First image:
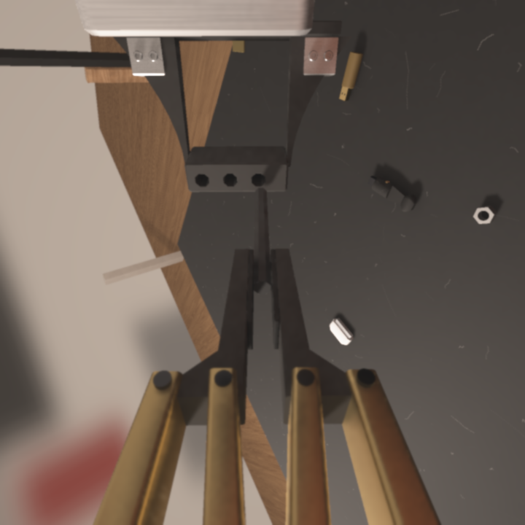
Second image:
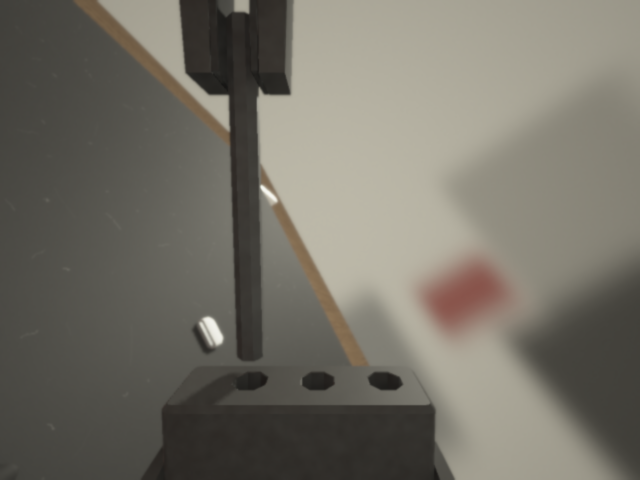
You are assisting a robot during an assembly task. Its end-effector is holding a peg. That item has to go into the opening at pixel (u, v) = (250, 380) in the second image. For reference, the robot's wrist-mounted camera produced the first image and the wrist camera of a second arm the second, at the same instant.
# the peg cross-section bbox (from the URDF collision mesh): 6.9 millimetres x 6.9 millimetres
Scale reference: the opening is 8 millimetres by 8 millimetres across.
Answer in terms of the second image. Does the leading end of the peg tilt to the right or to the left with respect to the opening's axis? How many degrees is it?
0.6° right
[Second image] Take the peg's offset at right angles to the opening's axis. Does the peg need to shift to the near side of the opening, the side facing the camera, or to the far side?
near
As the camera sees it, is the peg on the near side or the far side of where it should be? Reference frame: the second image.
the far side
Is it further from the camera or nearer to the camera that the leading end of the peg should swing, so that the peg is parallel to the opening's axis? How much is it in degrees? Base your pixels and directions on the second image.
2.5° nearer
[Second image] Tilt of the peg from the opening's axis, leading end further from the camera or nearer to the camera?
Further
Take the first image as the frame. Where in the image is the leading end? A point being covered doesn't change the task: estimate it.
(260, 192)
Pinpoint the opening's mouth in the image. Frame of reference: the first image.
(258, 180)
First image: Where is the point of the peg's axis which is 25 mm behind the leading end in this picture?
(261, 212)
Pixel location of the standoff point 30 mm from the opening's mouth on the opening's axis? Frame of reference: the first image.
(258, 205)
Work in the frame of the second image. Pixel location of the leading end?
(251, 355)
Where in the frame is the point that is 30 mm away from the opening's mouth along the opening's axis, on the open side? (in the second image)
(248, 261)
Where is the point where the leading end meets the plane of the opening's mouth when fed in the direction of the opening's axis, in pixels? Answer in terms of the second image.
(251, 366)
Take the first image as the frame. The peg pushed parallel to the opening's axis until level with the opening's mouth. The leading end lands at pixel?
(260, 190)
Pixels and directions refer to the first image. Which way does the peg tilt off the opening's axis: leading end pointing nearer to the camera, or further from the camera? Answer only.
Further
